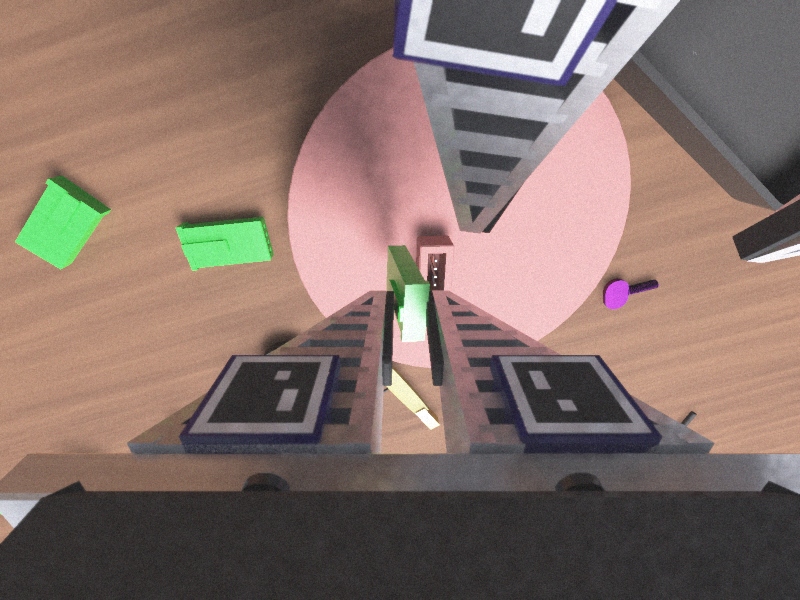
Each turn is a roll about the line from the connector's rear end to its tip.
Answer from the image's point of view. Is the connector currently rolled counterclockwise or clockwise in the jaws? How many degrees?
clockwise, 3°

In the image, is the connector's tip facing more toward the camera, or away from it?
away
